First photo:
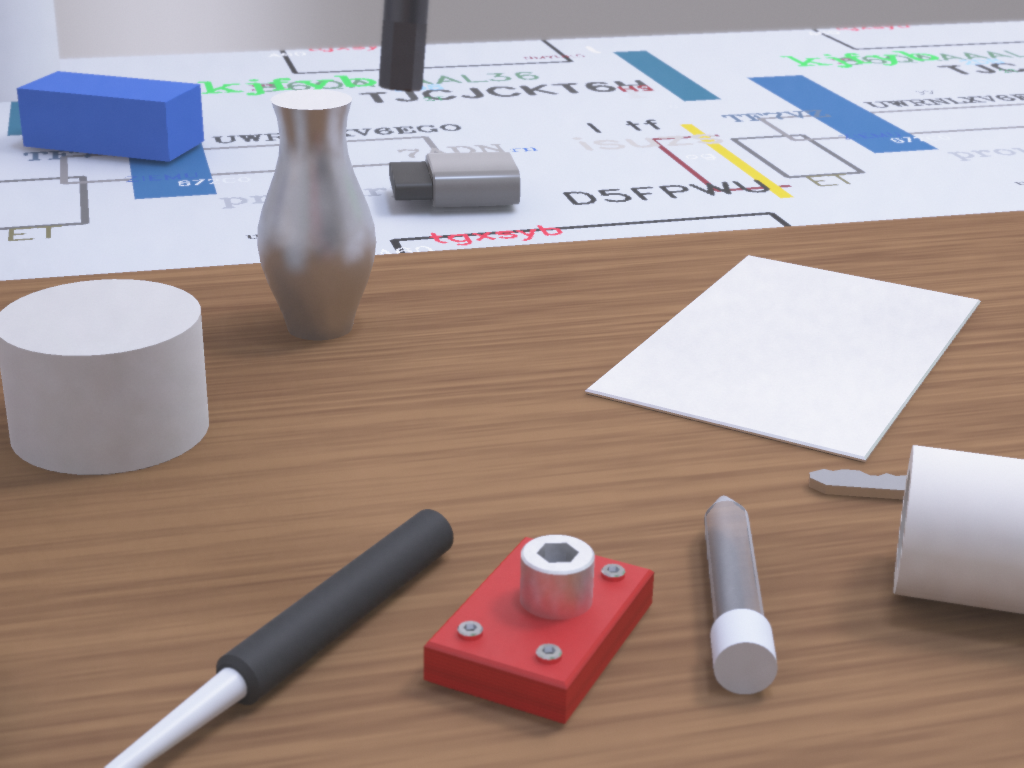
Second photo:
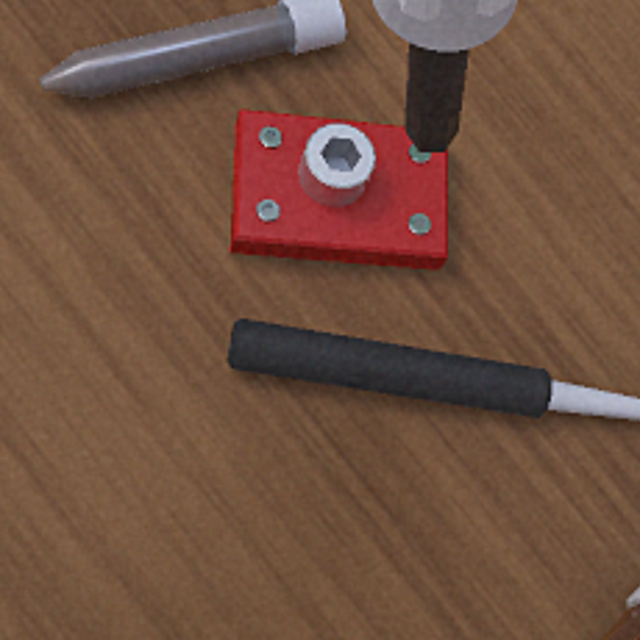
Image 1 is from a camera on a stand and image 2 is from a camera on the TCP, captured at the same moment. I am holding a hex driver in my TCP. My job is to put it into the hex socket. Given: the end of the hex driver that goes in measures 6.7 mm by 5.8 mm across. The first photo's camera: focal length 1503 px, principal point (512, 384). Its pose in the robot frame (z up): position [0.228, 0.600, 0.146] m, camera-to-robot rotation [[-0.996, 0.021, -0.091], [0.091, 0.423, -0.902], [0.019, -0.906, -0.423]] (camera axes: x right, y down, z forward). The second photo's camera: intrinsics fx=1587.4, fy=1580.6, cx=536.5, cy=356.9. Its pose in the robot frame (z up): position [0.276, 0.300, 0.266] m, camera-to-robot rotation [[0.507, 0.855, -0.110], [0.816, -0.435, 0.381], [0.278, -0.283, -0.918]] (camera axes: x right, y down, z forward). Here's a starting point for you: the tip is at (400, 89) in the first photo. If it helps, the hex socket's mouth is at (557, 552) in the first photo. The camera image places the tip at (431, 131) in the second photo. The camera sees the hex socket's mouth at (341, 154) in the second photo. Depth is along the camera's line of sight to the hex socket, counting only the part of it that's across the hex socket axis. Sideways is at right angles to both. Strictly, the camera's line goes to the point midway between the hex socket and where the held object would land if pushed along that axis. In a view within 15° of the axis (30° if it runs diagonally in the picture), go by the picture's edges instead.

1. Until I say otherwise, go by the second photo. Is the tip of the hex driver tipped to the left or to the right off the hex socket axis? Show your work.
Tip at (431, 131)
30 mm back along its center line: (442, 13)
If it were straight, that would be at (492, 15)
The difference has a component of 47.1 px to the left
At about 9.53 px/mm, that's 47.1 / 9.53 = 4.9 mm
Its rear end leans asin(4.9 / 30) = 9° that way, so its tip points to the right
=> right
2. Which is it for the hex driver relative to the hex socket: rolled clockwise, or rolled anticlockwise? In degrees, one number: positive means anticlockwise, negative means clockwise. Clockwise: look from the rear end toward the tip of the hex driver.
0
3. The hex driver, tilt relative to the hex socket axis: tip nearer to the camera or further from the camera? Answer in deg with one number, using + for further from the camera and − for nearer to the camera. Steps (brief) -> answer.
Tip at (431, 131)
30 mm back along its center line: (442, 13)
If it were straight, that would be at (492, 15)
The difference has a component of 17.8 px nearer to the camera
At about 8.12 px/mm, that's 17.8 / 8.12 = 2.2 mm
Its rear end leans asin(2.2 / 30) = 4° that way, so its tip points further from the camera
=> 4
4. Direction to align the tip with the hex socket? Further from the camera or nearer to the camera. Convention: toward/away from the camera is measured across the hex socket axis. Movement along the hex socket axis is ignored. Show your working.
The second photo: tip at (431, 131), hex socket at (341, 154)
The first photo: tip at (400, 89), hex socket at (557, 552)
Let g be the gap along the axis, d the offset away from the second photo's camera, and s the offset to the right in the second photo
s ≈ 10.3 mm
In the second photo it looks 6.9 mm out along the axis: 0.43 g + 0.9 d - 0.04 s = 6.9
In the first photo it looks 68.3 mm out along the axis: 0.85 g - 0.37 d - 0.37 s = 68.3
Solving: g = 73.2 mm, d = -26.8 mm
=> further
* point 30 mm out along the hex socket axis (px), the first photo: (564, 386)
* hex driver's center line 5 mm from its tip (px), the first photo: (402, 55)
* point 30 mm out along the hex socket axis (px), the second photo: (373, 76)
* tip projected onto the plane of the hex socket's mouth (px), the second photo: (335, 313)
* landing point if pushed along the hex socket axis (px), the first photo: (405, 511)
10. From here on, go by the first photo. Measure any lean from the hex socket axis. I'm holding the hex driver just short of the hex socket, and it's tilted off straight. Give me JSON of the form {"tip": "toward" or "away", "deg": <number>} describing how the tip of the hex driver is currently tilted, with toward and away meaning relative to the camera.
{"tip": "toward", "deg": 10}
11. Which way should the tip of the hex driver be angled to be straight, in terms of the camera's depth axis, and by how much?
Away from the camera, 10°
